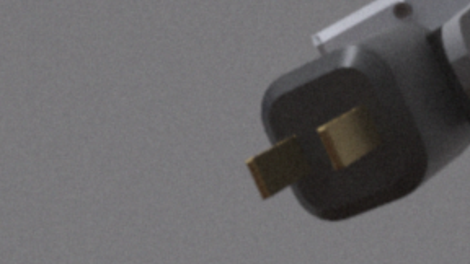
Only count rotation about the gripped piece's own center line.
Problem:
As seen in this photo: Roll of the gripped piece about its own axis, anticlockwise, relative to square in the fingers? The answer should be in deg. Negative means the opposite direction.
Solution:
-3.1
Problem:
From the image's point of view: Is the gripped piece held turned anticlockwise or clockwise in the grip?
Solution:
Clockwise
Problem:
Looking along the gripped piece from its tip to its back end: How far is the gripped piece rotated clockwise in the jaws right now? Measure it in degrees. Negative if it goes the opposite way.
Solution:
+3.1
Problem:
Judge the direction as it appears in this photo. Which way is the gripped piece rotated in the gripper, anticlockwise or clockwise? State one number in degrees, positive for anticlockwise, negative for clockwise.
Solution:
-3.1
